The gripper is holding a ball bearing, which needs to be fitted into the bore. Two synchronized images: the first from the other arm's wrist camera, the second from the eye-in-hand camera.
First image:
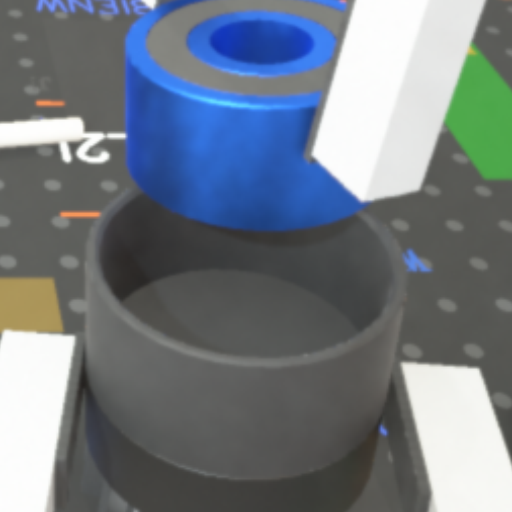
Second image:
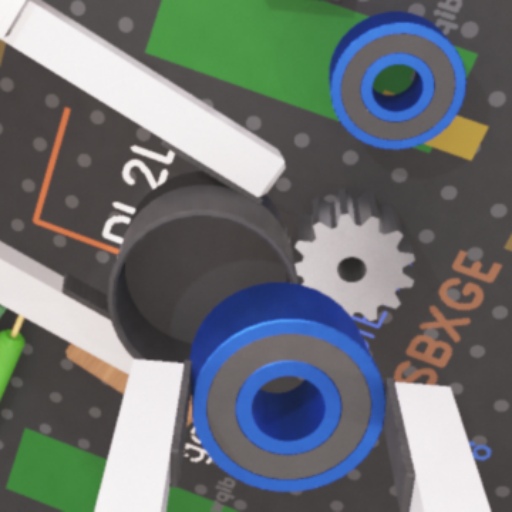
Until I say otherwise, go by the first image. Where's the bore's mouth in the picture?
(244, 252)

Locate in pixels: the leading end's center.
(255, 156)

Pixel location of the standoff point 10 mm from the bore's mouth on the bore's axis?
(249, 196)

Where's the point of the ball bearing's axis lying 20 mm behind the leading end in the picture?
(261, 43)

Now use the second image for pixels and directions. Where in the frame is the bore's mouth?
(203, 302)

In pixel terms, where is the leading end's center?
(277, 363)

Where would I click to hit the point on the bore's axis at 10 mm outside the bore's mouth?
(201, 320)

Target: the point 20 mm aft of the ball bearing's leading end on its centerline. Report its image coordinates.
(288, 407)

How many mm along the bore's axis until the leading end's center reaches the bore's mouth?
1.7 mm

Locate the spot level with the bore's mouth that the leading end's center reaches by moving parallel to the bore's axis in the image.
(276, 359)

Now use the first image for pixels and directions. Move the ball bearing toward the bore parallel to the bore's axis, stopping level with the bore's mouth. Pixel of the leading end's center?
(254, 165)

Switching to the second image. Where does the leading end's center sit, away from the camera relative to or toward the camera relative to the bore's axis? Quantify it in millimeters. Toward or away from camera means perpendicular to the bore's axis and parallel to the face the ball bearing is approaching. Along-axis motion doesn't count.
away, 14.9 mm

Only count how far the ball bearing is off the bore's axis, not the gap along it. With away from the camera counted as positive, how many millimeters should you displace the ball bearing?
-14.9 mm

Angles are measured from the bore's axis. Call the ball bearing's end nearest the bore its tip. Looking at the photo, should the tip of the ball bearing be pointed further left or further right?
It should be pointed further right.

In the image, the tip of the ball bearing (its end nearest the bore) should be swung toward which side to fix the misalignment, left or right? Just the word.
right

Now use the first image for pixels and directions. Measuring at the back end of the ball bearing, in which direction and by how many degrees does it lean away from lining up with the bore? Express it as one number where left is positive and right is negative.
+2°

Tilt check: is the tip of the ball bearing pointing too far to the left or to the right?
right
